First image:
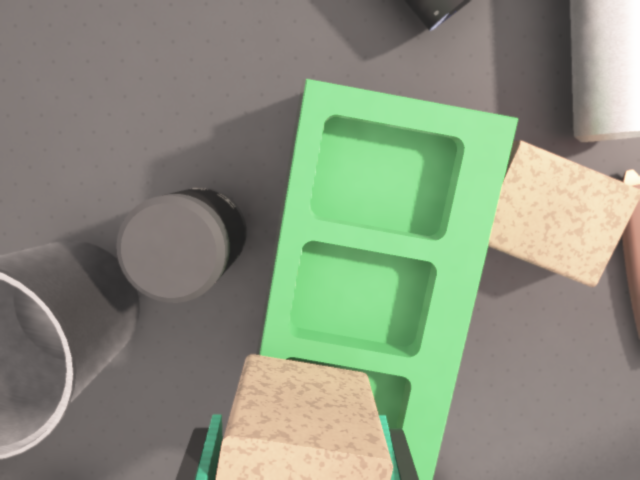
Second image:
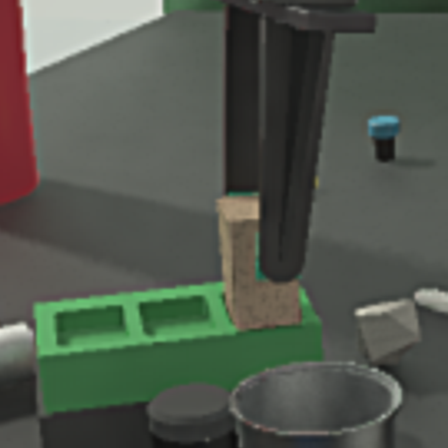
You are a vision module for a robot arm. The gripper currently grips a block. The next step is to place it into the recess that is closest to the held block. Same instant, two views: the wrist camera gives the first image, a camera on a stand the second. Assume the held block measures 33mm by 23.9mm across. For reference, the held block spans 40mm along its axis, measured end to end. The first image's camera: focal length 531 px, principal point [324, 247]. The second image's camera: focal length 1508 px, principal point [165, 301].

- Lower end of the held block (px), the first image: [300, 404]
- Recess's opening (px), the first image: [339, 412]
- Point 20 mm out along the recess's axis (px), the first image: [340, 452]
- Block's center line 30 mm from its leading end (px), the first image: [299, 471]
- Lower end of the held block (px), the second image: [262, 312]
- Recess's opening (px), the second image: [260, 305]
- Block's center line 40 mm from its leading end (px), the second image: [255, 207]
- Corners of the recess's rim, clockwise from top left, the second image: [218, 292], [287, 284], [304, 318], [232, 326]
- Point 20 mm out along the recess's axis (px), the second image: [257, 255]
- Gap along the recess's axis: 1.4 mm
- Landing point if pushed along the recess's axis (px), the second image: [263, 315]
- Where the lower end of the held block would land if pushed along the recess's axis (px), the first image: [300, 402]
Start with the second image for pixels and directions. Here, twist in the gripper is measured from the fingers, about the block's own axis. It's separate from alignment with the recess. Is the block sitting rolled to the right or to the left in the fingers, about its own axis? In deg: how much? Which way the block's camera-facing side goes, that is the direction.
Left, 9°
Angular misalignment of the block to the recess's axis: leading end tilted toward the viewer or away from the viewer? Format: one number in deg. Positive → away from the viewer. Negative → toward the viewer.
-3
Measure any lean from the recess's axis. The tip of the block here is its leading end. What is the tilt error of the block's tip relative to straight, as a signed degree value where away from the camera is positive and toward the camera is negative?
-3°
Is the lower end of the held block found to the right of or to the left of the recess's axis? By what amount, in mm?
Right, 0.7 mm
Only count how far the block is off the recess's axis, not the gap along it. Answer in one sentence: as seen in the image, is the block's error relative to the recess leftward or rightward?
Its error is rightward.
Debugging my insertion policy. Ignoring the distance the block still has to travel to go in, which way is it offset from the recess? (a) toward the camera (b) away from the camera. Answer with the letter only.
a
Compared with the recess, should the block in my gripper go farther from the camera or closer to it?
It should go farther from the camera.
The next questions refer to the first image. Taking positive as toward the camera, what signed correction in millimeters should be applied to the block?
-2.2 mm
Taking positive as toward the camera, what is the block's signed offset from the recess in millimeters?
+2.2 mm
